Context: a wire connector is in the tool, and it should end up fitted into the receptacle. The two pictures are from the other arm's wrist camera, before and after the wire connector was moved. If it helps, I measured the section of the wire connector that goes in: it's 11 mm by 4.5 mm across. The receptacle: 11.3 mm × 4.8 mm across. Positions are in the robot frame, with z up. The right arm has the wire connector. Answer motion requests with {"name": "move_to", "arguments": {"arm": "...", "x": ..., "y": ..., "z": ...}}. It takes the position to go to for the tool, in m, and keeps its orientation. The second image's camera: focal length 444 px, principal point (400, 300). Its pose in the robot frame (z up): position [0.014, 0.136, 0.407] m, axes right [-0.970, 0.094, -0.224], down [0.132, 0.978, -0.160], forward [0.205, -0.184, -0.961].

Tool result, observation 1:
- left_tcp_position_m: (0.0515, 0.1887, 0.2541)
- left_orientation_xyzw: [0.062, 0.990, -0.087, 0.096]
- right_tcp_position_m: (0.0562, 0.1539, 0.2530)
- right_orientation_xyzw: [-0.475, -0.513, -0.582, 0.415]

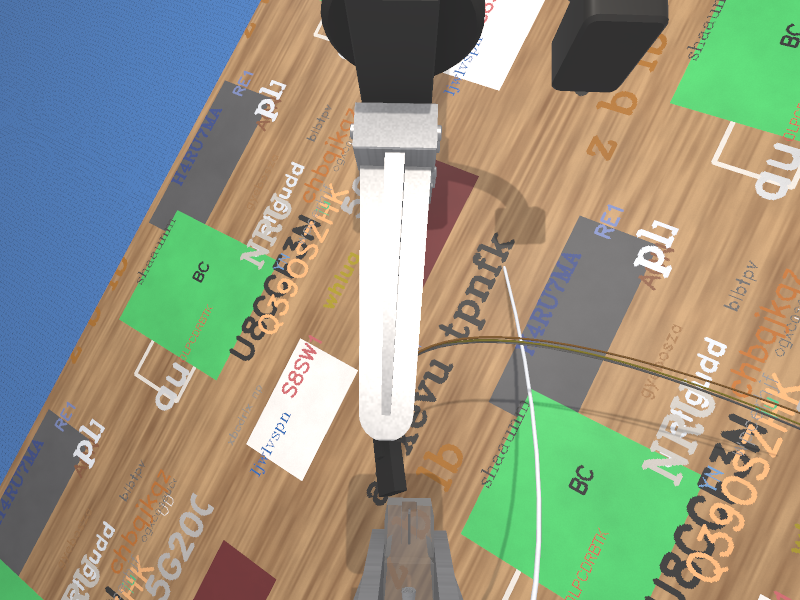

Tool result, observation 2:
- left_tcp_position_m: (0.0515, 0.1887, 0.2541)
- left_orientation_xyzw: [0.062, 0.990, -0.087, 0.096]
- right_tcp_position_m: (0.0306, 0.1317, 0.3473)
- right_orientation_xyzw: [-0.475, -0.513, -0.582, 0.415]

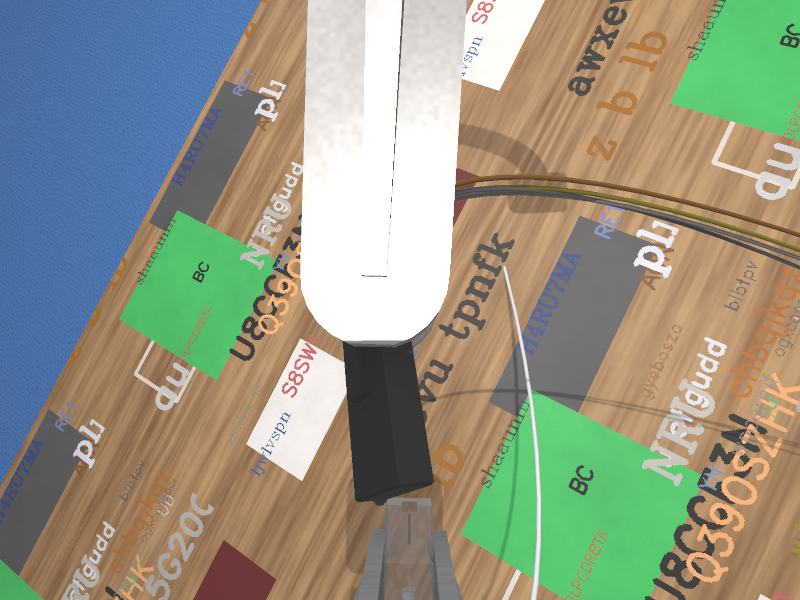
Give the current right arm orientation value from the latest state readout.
[-0.475, -0.513, -0.582, 0.415]

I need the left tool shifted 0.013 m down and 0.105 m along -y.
{"name": "move_to", "arguments": {"arm": "left", "x": 0.0515, "y": 0.0837, "z": 0.2411}}

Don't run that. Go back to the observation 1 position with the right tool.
{"name": "move_to", "arguments": {"arm": "right", "x": 0.0562, "y": 0.1539, "z": 0.2530}}
